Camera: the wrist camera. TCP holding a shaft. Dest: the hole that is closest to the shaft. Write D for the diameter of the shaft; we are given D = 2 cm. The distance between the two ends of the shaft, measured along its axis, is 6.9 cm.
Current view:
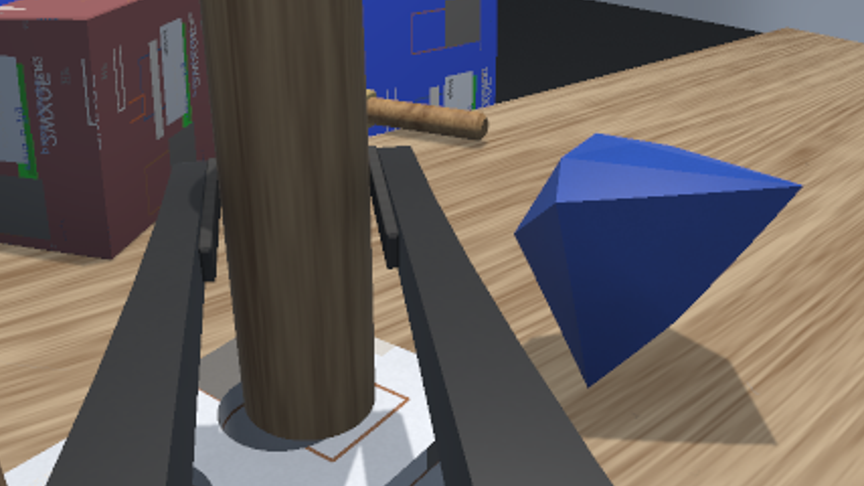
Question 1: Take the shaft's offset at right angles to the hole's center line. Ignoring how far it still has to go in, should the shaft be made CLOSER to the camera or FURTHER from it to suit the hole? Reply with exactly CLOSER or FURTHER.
CLOSER
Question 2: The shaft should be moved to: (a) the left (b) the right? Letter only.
a
